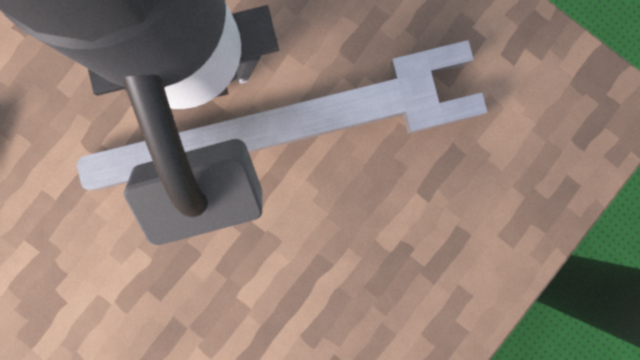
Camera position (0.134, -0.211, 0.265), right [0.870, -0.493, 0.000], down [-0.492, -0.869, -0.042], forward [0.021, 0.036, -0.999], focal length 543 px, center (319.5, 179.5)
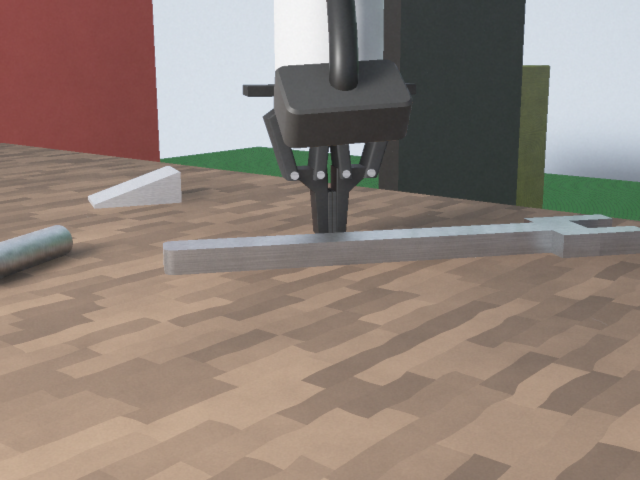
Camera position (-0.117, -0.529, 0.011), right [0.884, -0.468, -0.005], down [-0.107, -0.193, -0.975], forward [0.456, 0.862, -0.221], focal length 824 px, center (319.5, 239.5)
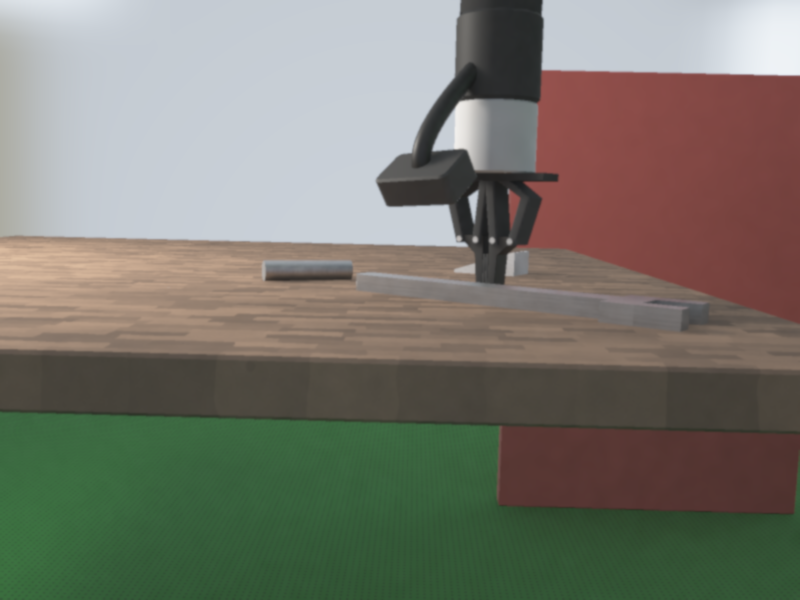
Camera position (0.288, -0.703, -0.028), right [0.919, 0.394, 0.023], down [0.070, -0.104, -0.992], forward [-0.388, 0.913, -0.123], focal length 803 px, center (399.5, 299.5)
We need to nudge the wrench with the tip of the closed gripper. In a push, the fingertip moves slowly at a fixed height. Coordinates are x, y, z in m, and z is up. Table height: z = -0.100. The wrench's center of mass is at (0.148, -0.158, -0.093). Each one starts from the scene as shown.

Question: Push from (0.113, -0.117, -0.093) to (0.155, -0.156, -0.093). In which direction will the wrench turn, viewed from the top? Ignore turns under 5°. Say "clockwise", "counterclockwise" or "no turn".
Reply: no turn

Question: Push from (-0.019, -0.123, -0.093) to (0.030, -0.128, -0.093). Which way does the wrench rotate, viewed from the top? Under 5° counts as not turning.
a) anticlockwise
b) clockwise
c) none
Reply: c

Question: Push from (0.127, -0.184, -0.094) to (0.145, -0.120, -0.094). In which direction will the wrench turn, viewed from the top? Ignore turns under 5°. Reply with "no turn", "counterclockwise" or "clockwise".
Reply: clockwise

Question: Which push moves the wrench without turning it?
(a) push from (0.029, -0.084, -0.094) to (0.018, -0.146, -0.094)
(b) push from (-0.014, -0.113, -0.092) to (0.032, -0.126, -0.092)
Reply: (b)

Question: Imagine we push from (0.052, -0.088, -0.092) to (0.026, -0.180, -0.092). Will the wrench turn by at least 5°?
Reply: Yes.

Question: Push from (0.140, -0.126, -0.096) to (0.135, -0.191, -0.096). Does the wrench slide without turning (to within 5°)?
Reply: No.

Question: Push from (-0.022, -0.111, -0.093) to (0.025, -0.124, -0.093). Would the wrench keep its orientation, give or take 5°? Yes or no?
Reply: Yes

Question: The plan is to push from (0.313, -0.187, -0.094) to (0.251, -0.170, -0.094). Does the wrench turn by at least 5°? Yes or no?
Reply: No
